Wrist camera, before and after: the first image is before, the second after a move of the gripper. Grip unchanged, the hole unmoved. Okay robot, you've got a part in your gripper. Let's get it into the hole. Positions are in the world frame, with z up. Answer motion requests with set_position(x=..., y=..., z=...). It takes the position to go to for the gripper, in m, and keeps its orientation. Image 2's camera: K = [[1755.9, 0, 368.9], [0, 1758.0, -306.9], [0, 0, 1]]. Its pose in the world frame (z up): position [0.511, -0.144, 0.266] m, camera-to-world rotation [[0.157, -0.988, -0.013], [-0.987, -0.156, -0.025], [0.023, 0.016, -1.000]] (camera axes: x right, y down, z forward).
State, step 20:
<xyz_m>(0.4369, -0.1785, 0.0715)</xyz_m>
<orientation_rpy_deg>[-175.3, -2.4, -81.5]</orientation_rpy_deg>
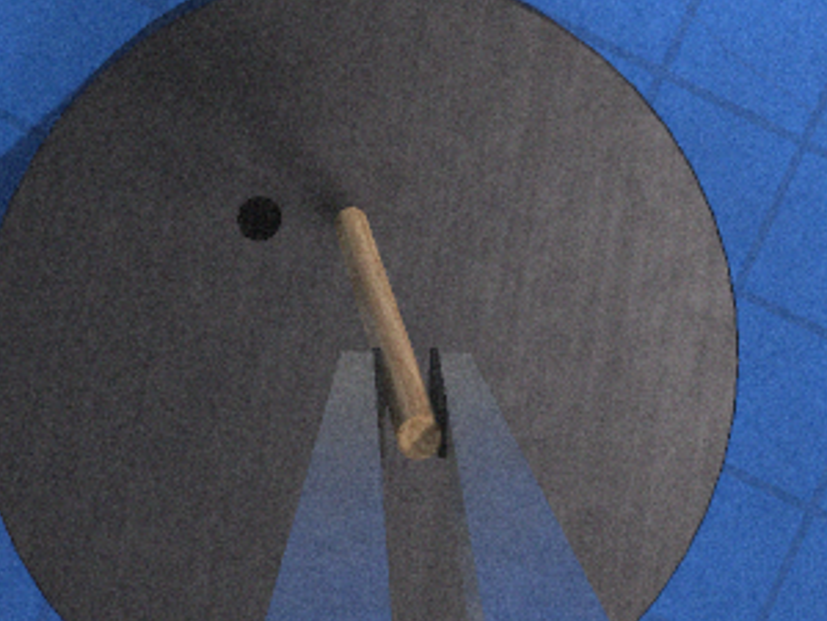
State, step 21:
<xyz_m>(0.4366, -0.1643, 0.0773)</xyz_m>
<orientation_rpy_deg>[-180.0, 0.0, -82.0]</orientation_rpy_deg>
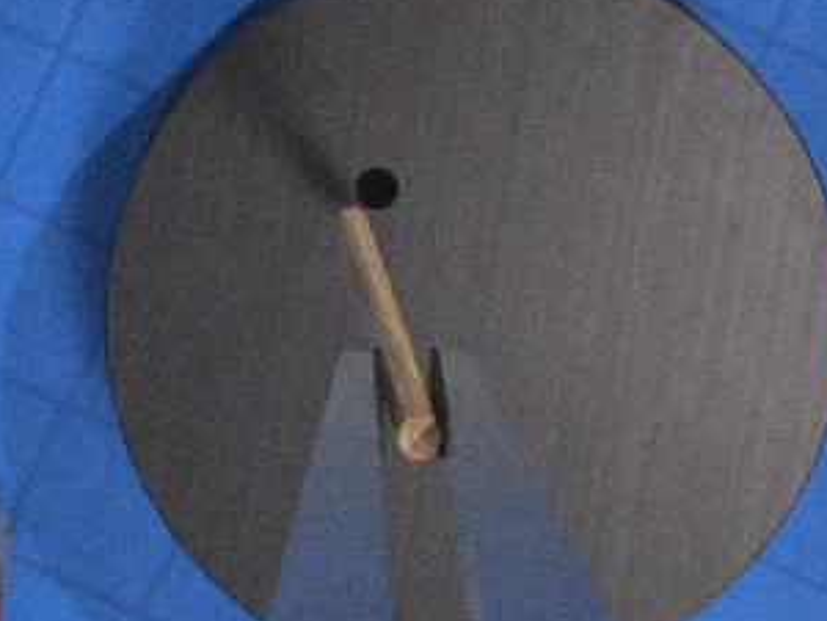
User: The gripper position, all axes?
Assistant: (0.4366, -0.1643, 0.0773)
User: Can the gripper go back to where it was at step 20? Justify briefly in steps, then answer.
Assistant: Now at (0.4366, -0.1643, 0.0773)
Move by (0.0003, -0.0142, -0.0058)
x: 0.4366 + 0.0003 = 0.4369
y: -0.1643 - 0.0142 = -0.1785
z: 0.0773 - 0.0058 = 0.0715
Final answer: set_position(x=0.4369, y=-0.1785, z=0.0715)
